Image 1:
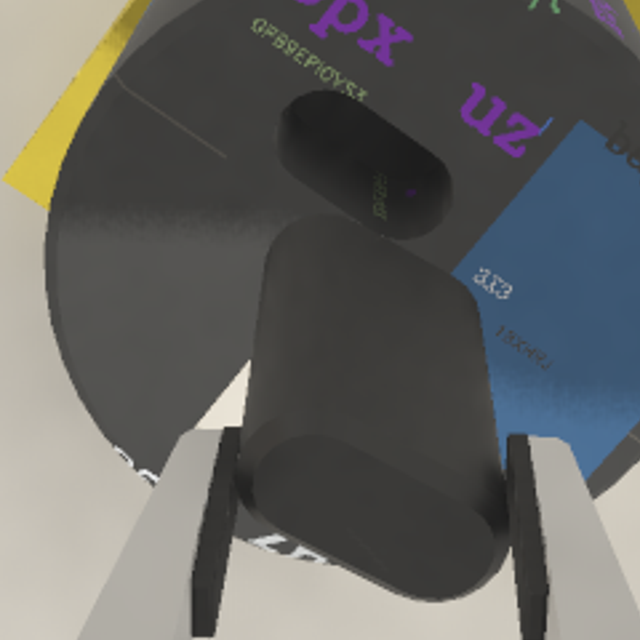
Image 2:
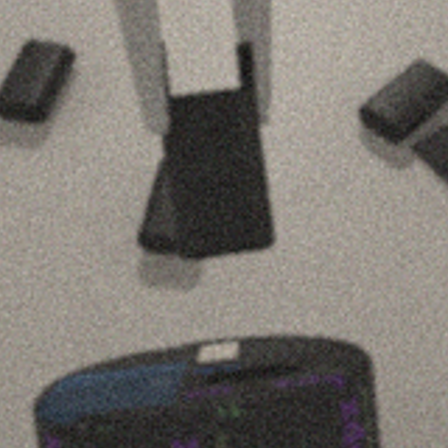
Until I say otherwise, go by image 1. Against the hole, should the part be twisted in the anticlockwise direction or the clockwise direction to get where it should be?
clockwise
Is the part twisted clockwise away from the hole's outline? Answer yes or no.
No
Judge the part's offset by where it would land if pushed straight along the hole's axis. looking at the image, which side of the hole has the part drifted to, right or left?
right
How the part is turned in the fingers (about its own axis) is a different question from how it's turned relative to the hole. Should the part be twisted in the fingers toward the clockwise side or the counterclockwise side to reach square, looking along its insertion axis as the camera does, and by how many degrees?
the counterclockwise side, 30.3 degrees
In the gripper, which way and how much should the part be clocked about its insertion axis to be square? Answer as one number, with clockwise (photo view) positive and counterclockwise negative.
-30.3°
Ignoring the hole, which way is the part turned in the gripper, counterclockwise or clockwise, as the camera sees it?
It's turned clockwise in the gripper.
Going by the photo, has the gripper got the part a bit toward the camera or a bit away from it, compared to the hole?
A bit away from the camera, 1.4 mm.
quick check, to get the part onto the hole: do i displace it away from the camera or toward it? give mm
toward the camera, 1.4 mm
